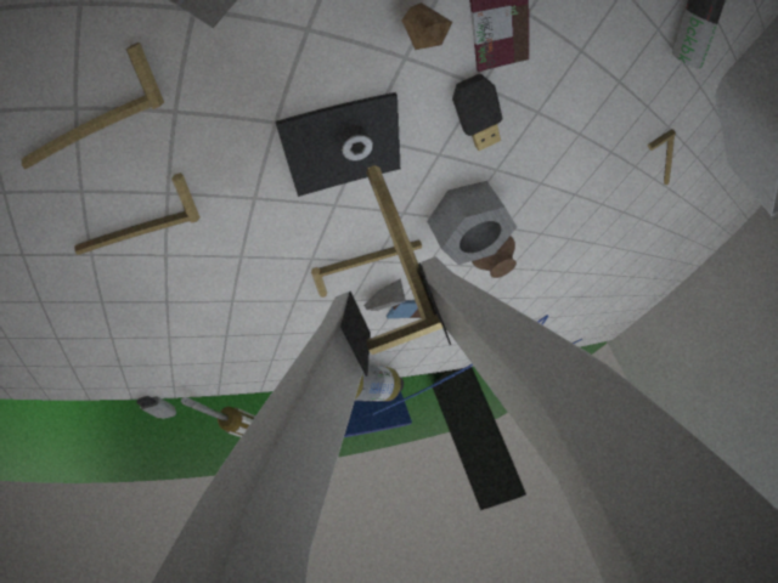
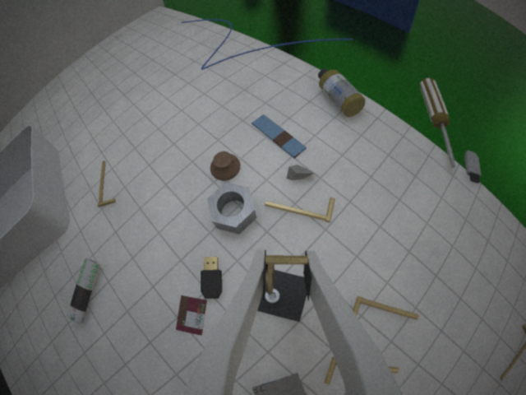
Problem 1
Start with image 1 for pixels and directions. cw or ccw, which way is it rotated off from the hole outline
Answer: ccw
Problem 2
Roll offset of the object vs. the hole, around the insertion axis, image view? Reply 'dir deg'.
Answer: ccw 14
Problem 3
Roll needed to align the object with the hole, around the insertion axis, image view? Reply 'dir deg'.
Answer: cw 14
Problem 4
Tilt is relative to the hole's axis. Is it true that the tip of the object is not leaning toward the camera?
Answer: No
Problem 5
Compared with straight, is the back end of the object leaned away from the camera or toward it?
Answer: Away from the camera
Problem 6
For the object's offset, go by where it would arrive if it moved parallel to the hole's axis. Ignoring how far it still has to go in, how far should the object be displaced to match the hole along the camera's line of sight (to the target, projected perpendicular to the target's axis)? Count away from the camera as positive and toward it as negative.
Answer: -2.3 mm
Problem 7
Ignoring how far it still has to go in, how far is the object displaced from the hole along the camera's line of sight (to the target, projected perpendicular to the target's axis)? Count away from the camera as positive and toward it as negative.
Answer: +2.3 mm
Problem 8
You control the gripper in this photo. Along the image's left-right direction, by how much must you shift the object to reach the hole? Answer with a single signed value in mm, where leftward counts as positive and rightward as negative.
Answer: +1.5 mm
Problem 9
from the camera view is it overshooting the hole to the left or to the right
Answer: to the right
